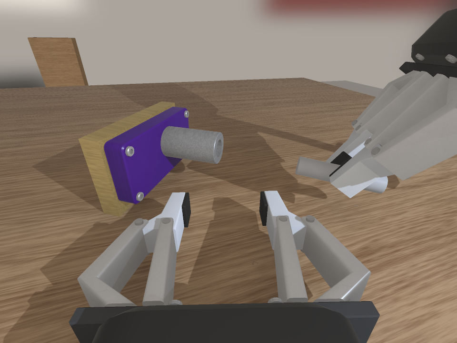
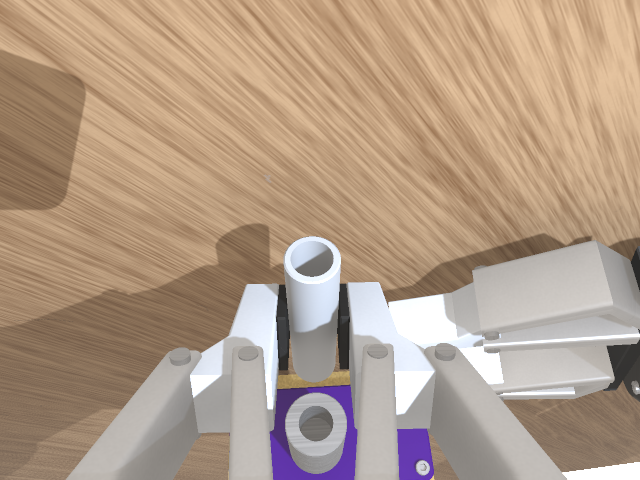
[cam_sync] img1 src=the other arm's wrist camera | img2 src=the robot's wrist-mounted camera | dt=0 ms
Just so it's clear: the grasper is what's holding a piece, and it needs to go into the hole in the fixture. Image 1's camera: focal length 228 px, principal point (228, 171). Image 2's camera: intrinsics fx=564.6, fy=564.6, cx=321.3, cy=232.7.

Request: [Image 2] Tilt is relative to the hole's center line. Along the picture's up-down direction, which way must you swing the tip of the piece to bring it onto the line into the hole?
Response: Upward

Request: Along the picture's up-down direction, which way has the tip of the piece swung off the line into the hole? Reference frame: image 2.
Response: Downward

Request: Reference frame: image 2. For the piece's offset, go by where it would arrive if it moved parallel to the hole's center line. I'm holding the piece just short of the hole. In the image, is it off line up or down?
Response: up

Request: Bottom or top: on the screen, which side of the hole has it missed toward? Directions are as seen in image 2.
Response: top

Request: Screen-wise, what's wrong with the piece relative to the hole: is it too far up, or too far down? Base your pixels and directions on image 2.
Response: It's too far up on the screen.
